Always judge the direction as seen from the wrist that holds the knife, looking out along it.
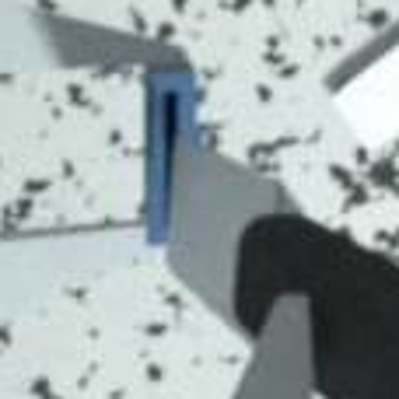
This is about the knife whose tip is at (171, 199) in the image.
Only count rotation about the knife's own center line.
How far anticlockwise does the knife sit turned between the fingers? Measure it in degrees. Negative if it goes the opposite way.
-6
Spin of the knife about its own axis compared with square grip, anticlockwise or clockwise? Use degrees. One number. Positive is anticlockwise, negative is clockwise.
-6
